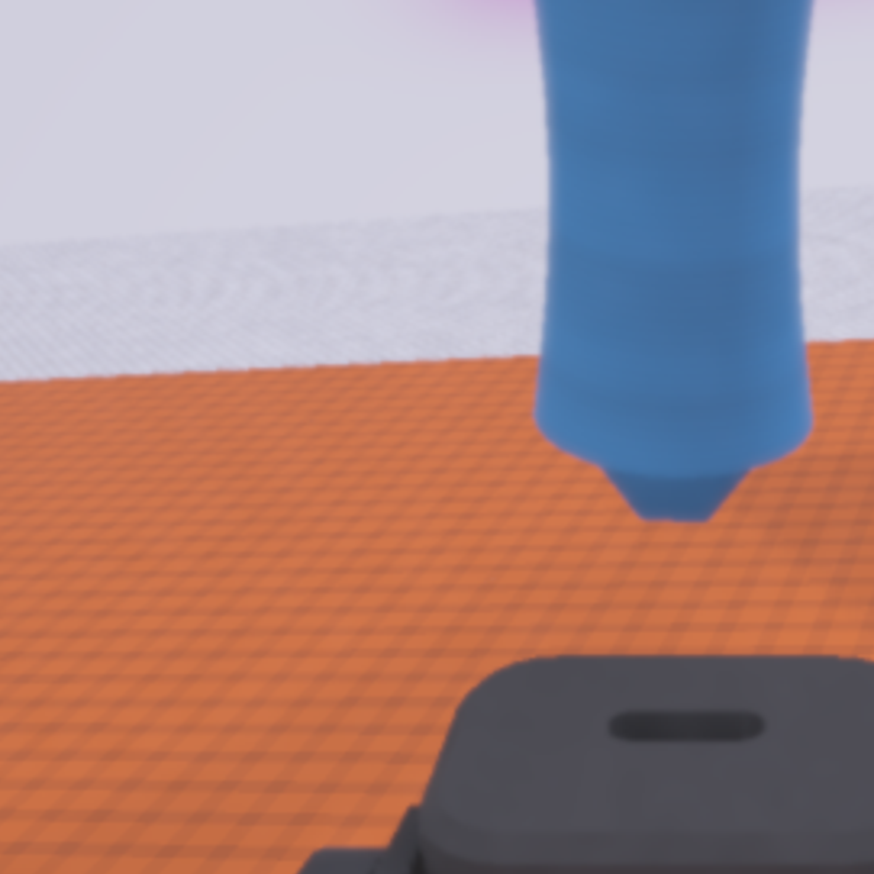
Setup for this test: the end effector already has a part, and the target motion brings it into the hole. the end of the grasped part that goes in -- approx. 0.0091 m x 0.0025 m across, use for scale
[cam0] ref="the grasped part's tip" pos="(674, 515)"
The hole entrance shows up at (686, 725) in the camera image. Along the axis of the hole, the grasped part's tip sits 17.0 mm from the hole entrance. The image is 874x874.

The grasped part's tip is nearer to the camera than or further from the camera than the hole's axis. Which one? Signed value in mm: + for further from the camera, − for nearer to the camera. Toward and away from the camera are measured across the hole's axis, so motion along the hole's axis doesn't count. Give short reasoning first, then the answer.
Leading end at (674, 515), hole at (686, 725)
Gap along the axis ≈ 17.0 mm
Pushed straight in, it lands at (685, 766)
Its miss has a component of 41.1 px nearer to the camera
Scale that way ≈ 8.37 px/mm
Offset = 41.1 / 8.37 = 4.9 mm
Final answer: -4.9

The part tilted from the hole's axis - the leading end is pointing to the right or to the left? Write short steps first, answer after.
Leading end at (674, 515)
20 mm back along its center line: (674, 189)
If it were straight, that would be at (657, 155)
The difference has a component of 14.6 px to the right
At about 20.16 px/mm, that's 14.6 / 20.16 = 0.7 mm
Its back end leans asin(0.7 / 20) = 2° that way, so its leading end points to the left
Final answer: Left

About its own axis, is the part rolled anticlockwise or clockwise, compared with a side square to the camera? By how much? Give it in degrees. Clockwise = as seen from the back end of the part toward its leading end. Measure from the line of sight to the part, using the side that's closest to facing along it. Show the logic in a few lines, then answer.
Across its leading end, its midline runs from (637, 513) to (710, 516)
Square to the camera, that would run from (637, 515) to (710, 515)
So it's rolled about 3° clockwise
Final answer: 3° clockwise

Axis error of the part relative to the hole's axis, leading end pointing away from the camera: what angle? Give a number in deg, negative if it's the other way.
+14
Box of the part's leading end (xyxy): [637, 507, 710, 522]
